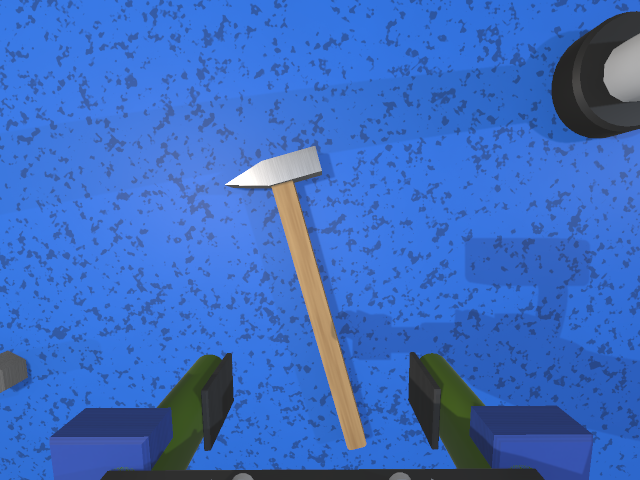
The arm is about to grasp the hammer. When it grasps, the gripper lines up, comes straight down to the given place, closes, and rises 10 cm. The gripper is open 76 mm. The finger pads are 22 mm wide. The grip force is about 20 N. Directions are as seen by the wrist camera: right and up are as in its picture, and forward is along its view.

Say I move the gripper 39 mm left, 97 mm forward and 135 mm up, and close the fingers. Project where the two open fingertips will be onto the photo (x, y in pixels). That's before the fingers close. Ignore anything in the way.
(228, 150) and (319, 150)

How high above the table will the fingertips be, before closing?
11 mm

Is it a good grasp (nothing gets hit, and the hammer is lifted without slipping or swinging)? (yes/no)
no

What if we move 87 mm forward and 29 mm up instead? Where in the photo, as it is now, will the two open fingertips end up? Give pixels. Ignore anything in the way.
(272, 278) and (368, 277)

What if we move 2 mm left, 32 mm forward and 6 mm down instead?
(251, 355) and (384, 354)

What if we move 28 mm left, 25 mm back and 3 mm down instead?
(121, 429) and (353, 428)

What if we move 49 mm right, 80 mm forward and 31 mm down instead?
(334, 357) and (433, 357)
